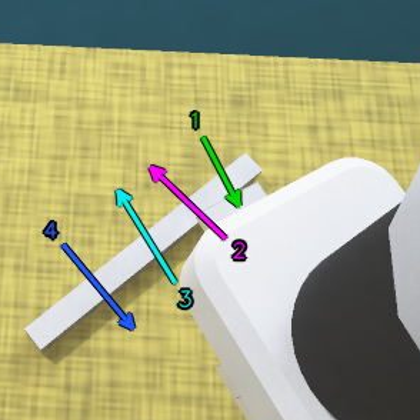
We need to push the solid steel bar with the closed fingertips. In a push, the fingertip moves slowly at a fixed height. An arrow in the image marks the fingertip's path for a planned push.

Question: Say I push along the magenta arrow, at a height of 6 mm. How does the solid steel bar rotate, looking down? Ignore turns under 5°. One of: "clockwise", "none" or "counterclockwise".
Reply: counterclockwise
